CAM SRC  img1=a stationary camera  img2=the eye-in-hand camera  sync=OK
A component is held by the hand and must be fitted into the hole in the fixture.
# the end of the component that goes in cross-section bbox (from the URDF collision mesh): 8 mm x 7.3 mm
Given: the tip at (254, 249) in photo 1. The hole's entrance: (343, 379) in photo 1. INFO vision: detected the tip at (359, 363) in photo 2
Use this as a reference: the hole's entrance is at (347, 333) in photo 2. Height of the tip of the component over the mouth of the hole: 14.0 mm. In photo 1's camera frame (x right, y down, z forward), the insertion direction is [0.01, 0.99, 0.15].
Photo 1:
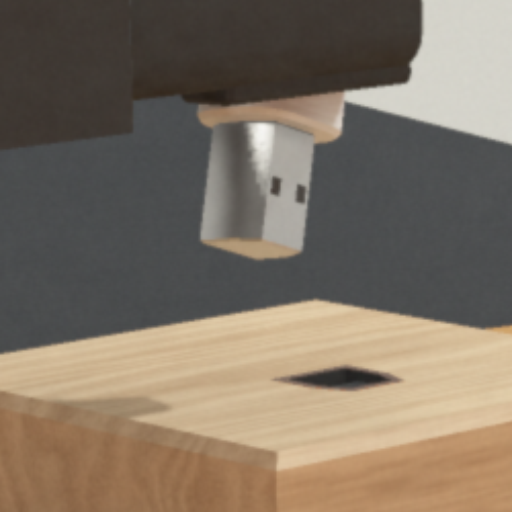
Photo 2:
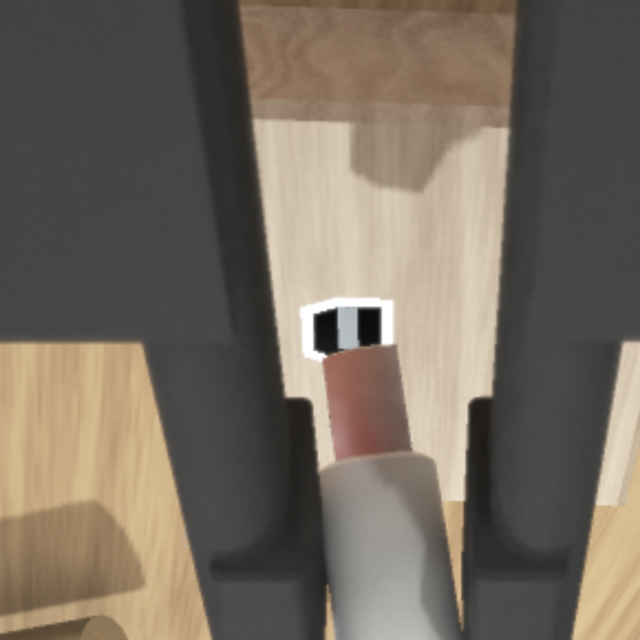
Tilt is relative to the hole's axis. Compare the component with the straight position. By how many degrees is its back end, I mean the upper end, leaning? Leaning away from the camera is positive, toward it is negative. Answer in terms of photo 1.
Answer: +20°
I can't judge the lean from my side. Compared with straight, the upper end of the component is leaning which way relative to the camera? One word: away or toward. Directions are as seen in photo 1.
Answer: away
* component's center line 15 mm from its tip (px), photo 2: (379, 505)
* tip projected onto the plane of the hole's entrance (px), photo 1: (255, 390)
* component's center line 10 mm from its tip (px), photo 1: (266, 149)
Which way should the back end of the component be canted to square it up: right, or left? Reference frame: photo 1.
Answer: It should be canted left.
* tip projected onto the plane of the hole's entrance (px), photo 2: (365, 266)
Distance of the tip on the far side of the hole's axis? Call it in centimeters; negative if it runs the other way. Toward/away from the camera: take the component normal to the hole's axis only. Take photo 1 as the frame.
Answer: -0.5
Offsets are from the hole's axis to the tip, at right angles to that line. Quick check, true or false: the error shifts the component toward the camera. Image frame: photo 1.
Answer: True
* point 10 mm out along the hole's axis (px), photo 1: (343, 280)
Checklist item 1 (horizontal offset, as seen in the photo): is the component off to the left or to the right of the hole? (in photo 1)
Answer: Left
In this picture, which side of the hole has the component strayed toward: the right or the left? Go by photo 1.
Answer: It has strayed toward the left.
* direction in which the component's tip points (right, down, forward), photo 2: [-0.14, -0.95, 0.28]
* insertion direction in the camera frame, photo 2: [0.02, -0.82, 0.58]
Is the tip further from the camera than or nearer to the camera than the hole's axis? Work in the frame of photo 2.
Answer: nearer
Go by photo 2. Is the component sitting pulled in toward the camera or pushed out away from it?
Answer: Pulled in toward the camera, 10 mm.
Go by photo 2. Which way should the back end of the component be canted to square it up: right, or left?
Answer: It should be canted left.
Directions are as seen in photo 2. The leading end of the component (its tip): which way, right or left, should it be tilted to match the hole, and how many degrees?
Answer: Right, 11°
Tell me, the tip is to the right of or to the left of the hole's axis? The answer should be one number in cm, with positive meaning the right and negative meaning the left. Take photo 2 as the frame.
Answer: 0.1
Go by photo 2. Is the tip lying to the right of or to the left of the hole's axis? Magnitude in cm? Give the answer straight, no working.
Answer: right, 0.1 cm
